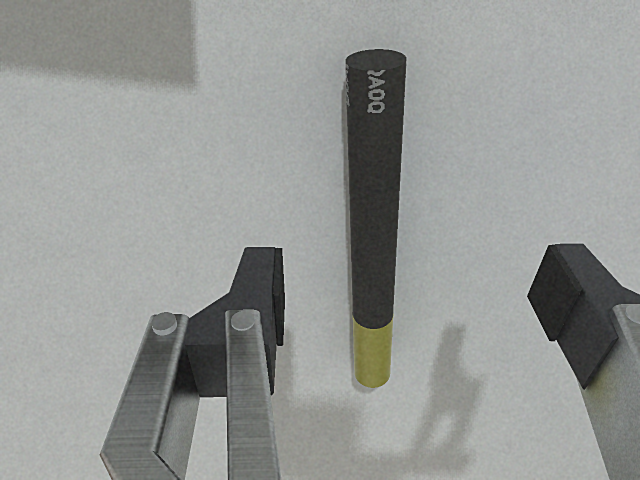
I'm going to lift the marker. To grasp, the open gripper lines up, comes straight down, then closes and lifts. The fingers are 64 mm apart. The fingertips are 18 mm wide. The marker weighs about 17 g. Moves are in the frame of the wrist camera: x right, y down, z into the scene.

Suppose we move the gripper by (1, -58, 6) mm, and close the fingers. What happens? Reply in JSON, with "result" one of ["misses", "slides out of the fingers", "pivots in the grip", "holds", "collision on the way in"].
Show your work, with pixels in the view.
Open fingertips: (288, 50) and (528, 50)
Their height above the table: 6 mm
Way in: clear.
The fingers overlap it by 10 mm from their tips.
Width at the pads: 15 mm
Once gripped, the pads press on it head-on.
Weight: about 17 g
Center of mass: (373, 258), 68 mm horizontally from the middle of where it's gripped
The pads can hold that.
Answer: {"result": "holds"}

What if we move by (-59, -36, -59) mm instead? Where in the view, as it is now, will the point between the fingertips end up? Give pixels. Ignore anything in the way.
(34, 18)

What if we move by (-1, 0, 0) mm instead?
(406, 272)
